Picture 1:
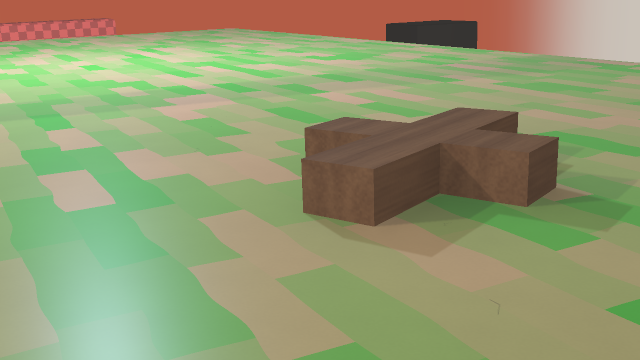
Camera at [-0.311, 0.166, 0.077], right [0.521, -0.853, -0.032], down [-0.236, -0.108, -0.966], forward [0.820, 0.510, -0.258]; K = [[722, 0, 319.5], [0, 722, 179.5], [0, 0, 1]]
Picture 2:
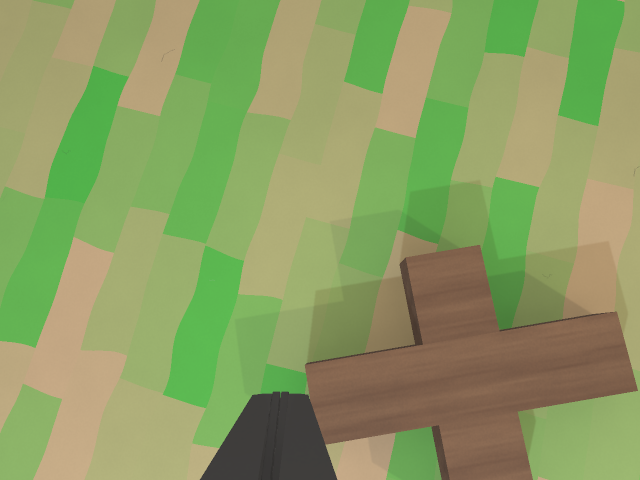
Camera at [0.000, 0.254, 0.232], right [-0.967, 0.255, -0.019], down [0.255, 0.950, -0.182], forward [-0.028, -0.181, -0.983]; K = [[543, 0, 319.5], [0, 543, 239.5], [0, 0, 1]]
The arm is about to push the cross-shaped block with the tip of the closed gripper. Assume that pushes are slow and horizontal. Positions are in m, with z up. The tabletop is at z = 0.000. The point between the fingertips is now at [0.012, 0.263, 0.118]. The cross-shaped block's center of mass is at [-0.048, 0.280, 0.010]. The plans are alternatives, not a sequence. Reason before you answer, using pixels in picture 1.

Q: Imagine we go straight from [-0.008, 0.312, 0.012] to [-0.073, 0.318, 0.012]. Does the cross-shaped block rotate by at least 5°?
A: Center of mass: [423, 156]
Path: [395, 126] to [310, 154]
Looking along the push, its line passes 0.035 m right of the center of mass.
Pushing on the right turns it counterclockwise.
Answer: Yes.

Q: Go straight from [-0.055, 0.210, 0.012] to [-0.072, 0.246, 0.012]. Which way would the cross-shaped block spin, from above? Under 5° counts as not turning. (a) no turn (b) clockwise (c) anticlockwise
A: Center of mass: [423, 156]
Path: [603, 174] to [486, 175]
Looking along the push, its line passes 0.037 m left of the center of mass.
Pushing on the left turns it clockwise.
Answer: b

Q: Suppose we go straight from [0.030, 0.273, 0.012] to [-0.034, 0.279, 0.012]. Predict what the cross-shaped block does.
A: Center of mass: [423, 156]
Path: [501, 120] to [439, 145]
The line of the push goes through the center of mass.
That leaves almost no lever to turn it.
Answer: It slides along with almost no turn.

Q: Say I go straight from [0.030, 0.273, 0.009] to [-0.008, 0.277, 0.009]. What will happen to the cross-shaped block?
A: Center of mass: [423, 156]
Path: [501, 126] to [467, 140]
The line of the push goes through the center of mass.
That leaves almost no lever to turn it.
Answer: It slides along with almost no turn.

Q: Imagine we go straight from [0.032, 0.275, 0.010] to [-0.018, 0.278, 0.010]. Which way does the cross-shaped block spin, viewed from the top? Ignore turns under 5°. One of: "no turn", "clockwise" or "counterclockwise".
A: Center of mass: [423, 156]
Path: [499, 123] to [455, 143]
The line of the push goes through the center of mass.
That leaves almost no lever to turn it.
Answer: no turn
